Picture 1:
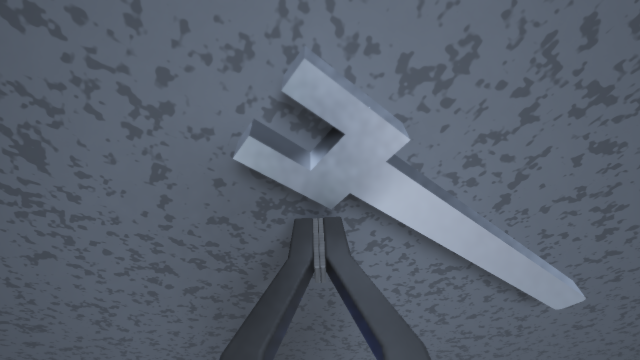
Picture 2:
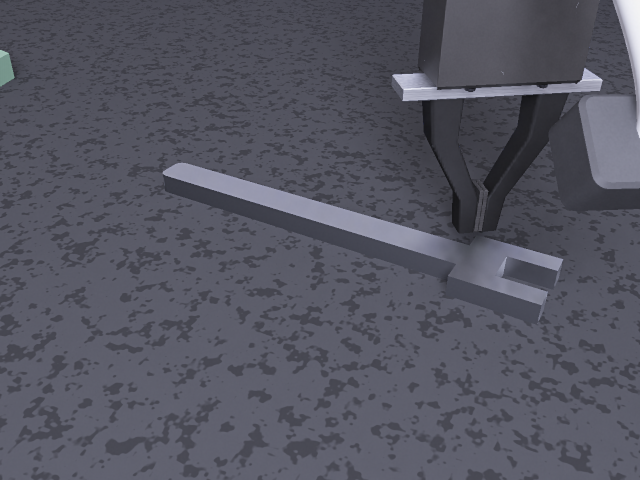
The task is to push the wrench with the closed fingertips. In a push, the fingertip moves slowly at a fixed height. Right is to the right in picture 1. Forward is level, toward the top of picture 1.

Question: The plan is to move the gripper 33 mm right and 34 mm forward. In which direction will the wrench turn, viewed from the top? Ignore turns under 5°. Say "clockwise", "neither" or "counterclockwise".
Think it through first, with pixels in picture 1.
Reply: The push goes from (318, 226) to (406, 165).
In picture 1, it goes mostly right.
The center of mass is at (455, 226).
The push's line passes above the center of mass.
Pushing right, above the center of mass, turns it clockwise.
Answer: clockwise

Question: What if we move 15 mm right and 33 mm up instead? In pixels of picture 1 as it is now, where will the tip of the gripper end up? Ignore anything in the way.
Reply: (362, 295)

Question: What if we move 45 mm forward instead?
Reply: (317, 140)

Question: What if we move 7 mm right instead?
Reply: (334, 225)

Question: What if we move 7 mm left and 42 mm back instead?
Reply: (305, 276)
